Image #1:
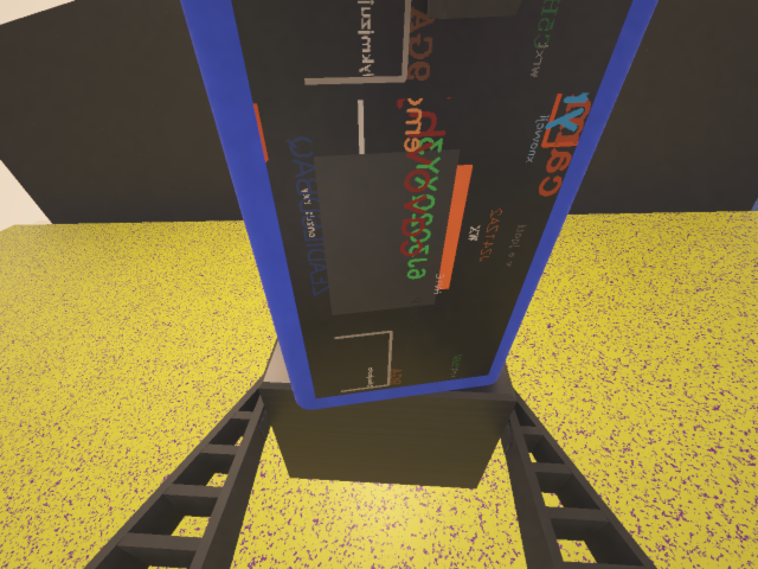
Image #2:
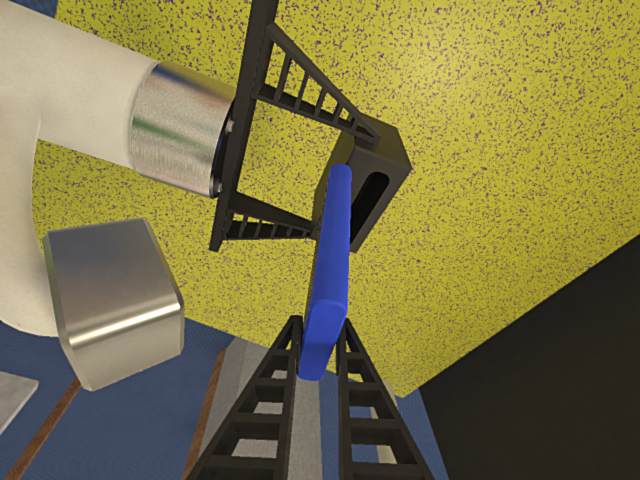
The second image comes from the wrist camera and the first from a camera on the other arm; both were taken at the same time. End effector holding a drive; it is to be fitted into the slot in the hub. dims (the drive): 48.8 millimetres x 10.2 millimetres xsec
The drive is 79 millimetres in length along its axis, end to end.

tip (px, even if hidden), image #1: (398,379)
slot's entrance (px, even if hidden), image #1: (393,335)
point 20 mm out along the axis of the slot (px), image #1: (396,277)
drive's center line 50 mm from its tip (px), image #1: (415,182)
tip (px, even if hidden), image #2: (332,206)
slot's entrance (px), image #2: (359,212)
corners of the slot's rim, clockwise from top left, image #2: (371,168), (393,177), (349,247), (331,241)
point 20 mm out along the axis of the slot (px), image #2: (361,237)
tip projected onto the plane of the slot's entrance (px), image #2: (332,205)
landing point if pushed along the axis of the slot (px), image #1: (398,380)
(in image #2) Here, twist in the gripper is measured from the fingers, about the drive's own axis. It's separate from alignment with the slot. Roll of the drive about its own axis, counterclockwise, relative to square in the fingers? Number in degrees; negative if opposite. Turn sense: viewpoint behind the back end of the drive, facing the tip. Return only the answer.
-8
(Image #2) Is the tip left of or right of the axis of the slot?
left
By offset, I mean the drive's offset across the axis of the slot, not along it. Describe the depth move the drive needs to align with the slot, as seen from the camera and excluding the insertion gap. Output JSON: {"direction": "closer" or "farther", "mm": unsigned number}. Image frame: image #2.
{"direction": "farther", "mm": 5.0}
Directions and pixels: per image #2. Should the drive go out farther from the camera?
Yes
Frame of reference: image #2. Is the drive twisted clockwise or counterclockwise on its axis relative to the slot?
counterclockwise
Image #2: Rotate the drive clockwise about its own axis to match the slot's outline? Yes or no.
yes
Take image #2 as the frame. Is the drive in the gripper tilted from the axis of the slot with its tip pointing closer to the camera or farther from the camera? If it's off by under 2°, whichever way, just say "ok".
ok
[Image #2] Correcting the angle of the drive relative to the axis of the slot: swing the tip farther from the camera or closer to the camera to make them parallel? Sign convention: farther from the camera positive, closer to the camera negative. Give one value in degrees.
-1
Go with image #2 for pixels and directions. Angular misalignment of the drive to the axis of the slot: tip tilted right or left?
right
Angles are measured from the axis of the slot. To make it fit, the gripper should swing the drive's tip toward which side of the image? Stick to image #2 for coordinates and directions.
Left
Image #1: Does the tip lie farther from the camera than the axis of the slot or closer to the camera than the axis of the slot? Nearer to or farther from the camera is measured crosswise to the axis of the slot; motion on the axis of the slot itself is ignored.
closer
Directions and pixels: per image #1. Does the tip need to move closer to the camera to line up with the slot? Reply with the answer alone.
no
